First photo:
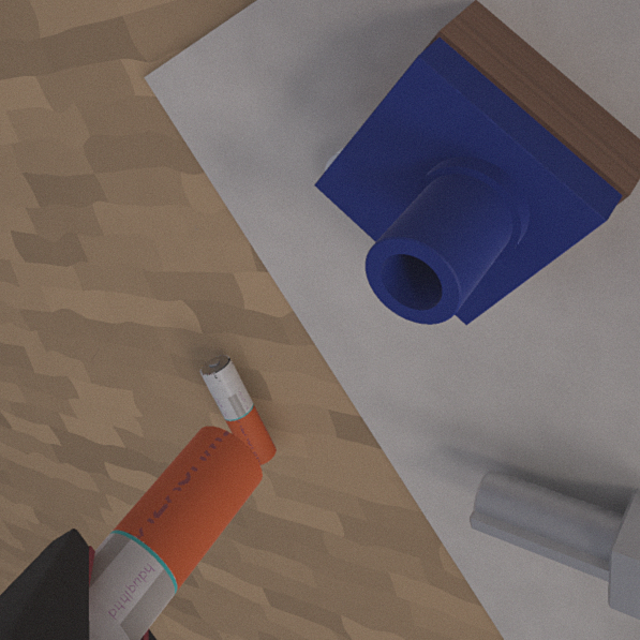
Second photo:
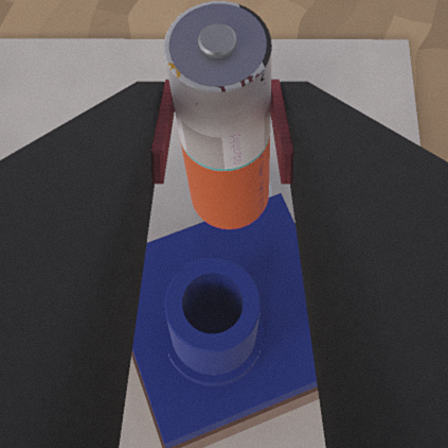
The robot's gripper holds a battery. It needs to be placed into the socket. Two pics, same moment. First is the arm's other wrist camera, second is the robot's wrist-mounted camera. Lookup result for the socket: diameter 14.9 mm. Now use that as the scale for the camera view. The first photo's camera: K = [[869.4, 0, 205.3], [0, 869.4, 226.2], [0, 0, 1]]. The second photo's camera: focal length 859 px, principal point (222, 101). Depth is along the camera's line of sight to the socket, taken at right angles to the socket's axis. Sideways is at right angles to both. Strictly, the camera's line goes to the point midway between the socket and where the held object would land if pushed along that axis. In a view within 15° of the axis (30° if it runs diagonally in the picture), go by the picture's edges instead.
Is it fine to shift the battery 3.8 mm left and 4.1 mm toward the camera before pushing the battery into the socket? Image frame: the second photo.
Not yet. Swing the battery's rear end 2 degrees right, pivoting on its tip. Then make that move, and guide it straight in.
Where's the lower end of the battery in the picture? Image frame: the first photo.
(230, 454)
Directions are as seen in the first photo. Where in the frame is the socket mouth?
(410, 282)
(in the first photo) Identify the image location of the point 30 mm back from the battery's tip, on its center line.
(124, 584)
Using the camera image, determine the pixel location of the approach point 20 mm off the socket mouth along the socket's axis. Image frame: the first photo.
(367, 334)
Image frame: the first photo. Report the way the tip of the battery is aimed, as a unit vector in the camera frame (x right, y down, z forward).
[0.59, -0.54, 0.60]
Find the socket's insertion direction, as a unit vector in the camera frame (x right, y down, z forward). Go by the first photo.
[0.60, -0.51, 0.62]
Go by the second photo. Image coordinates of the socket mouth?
(212, 302)
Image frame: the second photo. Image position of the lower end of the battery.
(229, 192)
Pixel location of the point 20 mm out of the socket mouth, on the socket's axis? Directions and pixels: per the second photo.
(211, 279)
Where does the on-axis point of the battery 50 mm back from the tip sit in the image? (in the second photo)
(217, 43)
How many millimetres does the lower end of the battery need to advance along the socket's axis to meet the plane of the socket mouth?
61.5 mm
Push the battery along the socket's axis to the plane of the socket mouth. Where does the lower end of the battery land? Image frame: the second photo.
(227, 286)
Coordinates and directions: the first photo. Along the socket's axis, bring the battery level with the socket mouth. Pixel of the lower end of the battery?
(388, 272)
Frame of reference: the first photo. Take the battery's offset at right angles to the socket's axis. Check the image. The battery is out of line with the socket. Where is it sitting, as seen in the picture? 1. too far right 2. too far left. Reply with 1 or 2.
2
